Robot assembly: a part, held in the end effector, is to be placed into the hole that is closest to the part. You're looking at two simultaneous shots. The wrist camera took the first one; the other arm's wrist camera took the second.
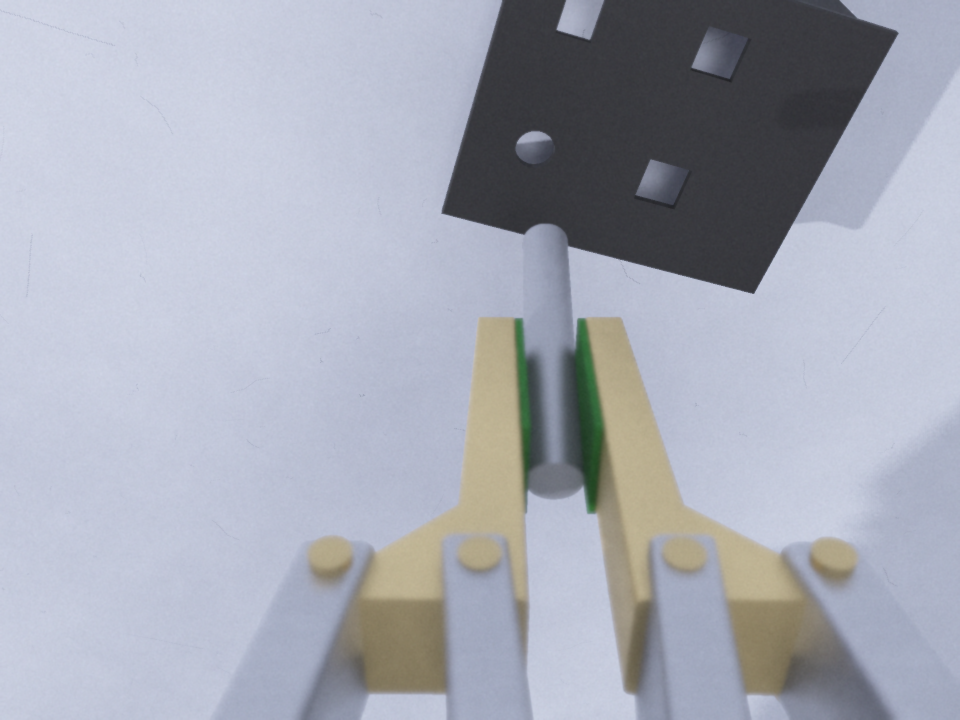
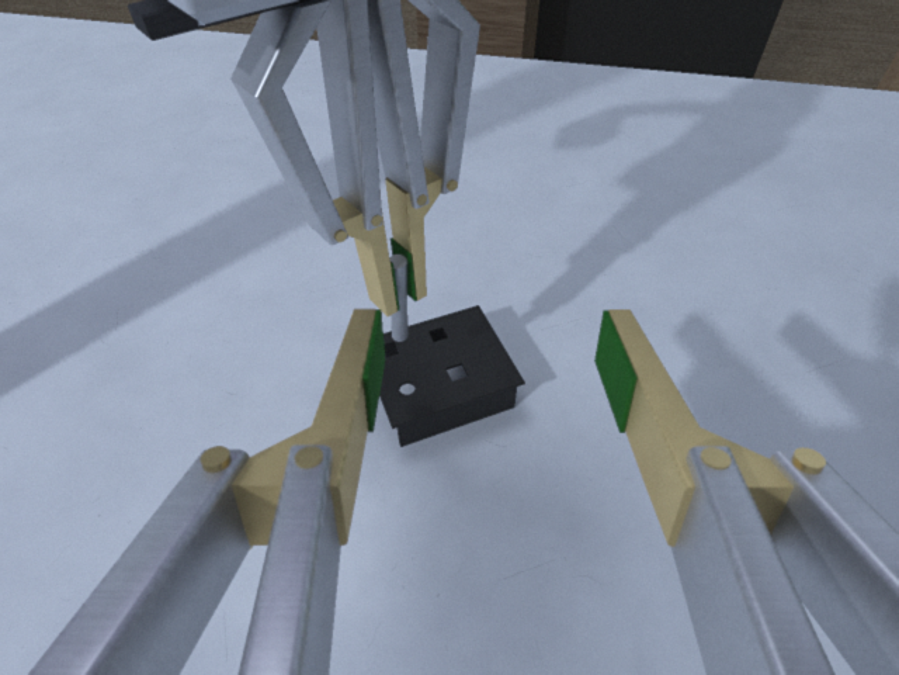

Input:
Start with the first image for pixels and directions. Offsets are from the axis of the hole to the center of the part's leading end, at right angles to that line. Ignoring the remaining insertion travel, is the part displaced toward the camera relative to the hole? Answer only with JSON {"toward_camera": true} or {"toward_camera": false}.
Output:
{"toward_camera": true}

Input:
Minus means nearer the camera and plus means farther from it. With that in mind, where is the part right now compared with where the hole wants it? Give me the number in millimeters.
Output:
-2 mm

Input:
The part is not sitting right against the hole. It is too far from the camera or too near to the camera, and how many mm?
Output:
Too near to the camera, by 2 mm.

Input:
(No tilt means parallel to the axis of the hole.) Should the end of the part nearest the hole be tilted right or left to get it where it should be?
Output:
left

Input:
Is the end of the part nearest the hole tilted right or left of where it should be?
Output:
right

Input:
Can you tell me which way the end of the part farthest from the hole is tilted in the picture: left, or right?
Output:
Left

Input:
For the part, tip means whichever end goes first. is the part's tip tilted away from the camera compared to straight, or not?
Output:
no

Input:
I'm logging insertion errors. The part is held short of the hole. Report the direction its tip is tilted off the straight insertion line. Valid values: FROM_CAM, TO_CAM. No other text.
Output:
TO_CAM

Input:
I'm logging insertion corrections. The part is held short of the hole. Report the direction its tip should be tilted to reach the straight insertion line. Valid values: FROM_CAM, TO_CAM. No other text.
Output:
FROM_CAM
